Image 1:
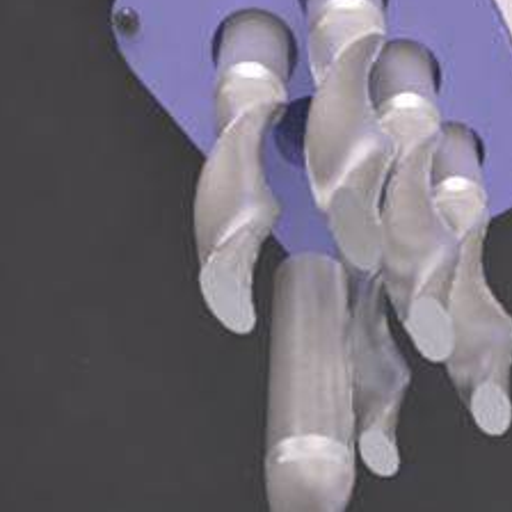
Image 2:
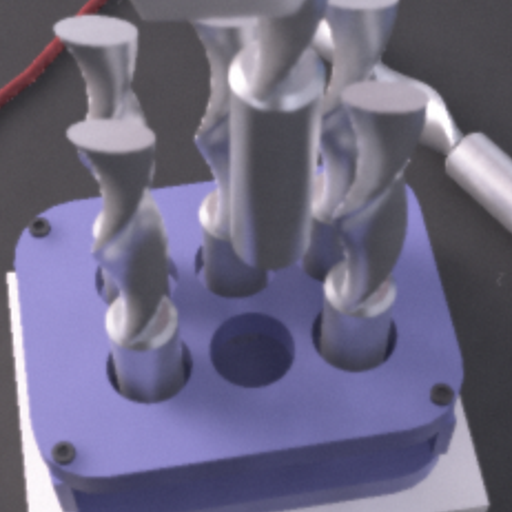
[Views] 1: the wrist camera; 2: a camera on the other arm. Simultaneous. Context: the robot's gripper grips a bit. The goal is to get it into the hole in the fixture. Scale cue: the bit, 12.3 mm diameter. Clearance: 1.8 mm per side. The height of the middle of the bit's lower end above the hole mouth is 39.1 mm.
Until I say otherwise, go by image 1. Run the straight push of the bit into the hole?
No. Move the bit 0.4 cm nearer to the camera. Then push it straight in.
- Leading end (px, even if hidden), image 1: (309, 276)
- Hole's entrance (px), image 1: (313, 134)
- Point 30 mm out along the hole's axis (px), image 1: (312, 226)
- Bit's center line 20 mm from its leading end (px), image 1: (309, 362)
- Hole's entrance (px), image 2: (252, 349)
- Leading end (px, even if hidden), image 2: (270, 240)
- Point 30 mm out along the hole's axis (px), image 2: (251, 262)
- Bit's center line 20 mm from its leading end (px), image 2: (273, 163)
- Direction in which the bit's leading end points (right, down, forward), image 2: [0.00, 0.47, 0.88]
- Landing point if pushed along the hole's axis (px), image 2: (269, 358)
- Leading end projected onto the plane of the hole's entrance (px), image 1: (311, 150)
